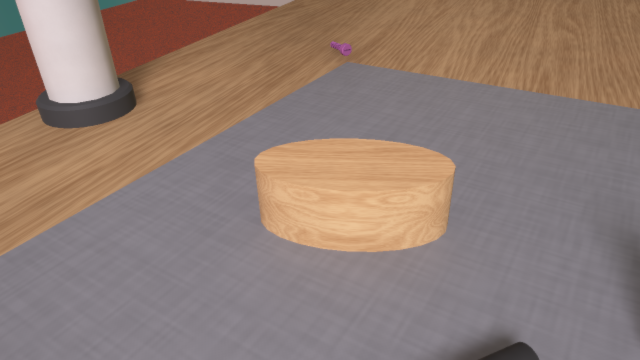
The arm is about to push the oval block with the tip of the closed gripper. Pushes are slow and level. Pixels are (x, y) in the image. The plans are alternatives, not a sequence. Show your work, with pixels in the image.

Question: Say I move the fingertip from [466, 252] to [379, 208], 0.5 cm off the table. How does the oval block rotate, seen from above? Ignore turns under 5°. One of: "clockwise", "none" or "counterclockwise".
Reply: Center of mass: [352, 191]
Looking along the push, its line passes 1.6 cm right of the center of mass.
Pushing on the right turns it counterclockwise.
Answer: counterclockwise

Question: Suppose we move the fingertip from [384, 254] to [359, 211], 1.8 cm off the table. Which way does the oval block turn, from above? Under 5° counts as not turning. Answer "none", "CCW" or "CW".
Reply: Center of mass: [352, 191]
Looking along the push, its line passes 0.1 cm left of the center of mass.
That leaves almost no lever to turn it.
Answer: none

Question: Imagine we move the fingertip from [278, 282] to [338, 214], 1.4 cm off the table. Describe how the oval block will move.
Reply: Center of mass: [352, 191]
Looking along the push, its line passes 0.1 cm left of the center of mass.
That leaves almost no lever to turn it.
Answer: It slides along with almost no turn.

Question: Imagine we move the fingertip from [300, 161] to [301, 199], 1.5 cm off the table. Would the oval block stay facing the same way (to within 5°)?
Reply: Center of mass: [352, 191]
Looking along the push, its line passes 3.2 cm right of the center of mass.
Pushing on the right turns it counterclockwise.
Answer: No.

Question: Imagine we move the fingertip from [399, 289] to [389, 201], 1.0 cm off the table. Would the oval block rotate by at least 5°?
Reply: Center of mass: [352, 191]
Looking along the push, its line passes 2.4 cm right of the center of mass.
Pushing on the right turns it counterclockwise.
Answer: Yes.

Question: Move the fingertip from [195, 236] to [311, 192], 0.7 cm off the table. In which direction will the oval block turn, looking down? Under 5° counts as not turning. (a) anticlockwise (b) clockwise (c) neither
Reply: Center of mass: [352, 191]
Looking along the push, its line passes 3.4 cm left of the center of mass.
Pushing on the left turns it clockwise.
Answer: b
